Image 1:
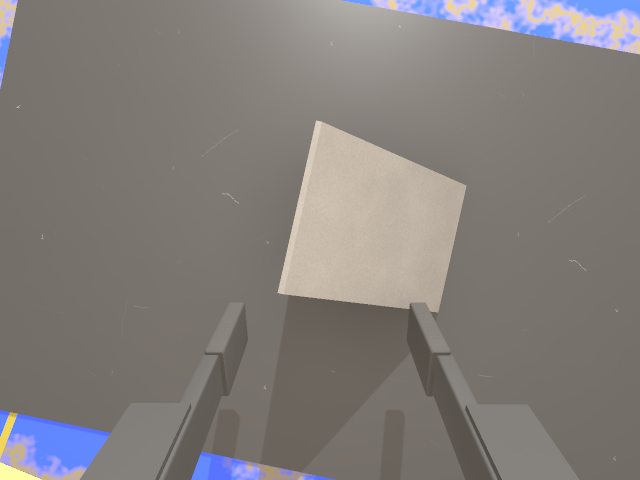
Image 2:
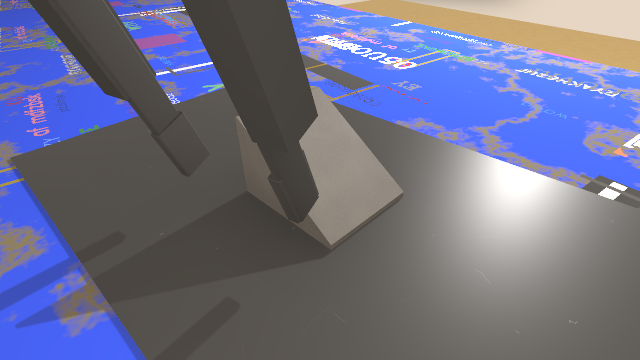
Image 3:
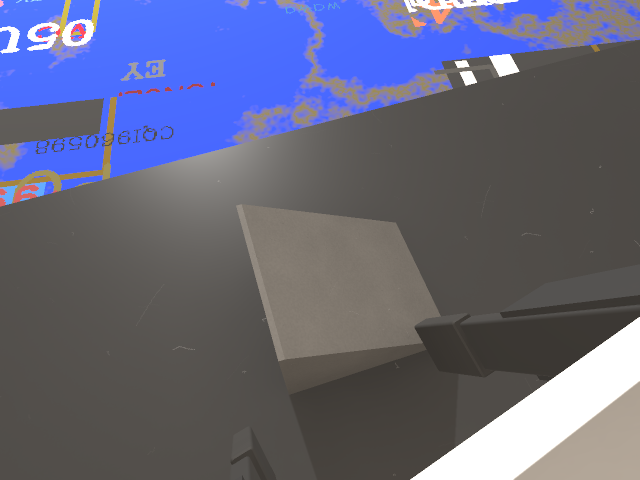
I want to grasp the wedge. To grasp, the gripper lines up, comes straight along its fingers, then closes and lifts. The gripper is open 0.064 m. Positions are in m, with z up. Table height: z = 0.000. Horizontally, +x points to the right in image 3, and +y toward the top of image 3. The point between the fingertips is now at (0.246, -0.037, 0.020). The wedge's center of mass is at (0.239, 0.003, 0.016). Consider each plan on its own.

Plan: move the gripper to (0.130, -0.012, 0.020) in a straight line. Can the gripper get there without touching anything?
No.

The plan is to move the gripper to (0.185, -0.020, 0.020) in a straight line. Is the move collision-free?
No

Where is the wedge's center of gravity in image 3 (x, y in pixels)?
(325, 293)
